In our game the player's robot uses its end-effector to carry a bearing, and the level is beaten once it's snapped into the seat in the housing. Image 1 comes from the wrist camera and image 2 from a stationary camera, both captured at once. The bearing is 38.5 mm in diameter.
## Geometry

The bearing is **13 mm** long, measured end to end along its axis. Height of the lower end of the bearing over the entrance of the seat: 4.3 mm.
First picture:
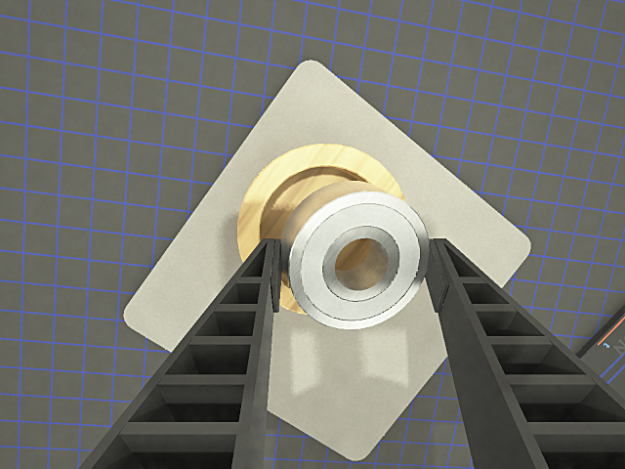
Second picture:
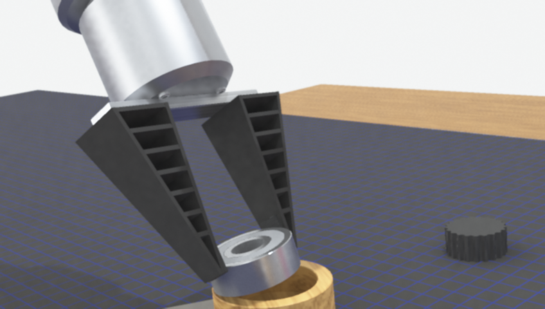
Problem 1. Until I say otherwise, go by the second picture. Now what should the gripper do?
Tilt the bearing's tail end 12° right, pivoting on its leading end. Move the bearing 6 mm right and 2 mm away from the camera. Then slide it straight in.
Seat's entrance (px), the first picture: [325, 233]
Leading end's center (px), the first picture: [346, 247]
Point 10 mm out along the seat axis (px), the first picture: [331, 239]
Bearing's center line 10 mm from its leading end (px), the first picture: [357, 260]
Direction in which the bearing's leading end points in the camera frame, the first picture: [-0.23, -0.34, 0.91]
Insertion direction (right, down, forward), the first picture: [-0.11, -0.18, 0.98]
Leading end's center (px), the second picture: [257, 274]
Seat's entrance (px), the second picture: [272, 281]
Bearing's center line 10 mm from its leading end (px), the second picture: [249, 253]
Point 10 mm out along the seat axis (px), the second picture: [269, 259]
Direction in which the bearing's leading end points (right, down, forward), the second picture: [0.30, 0.93, 0.21]
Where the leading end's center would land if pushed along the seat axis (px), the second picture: [258, 284]
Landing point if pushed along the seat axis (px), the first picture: [343, 244]
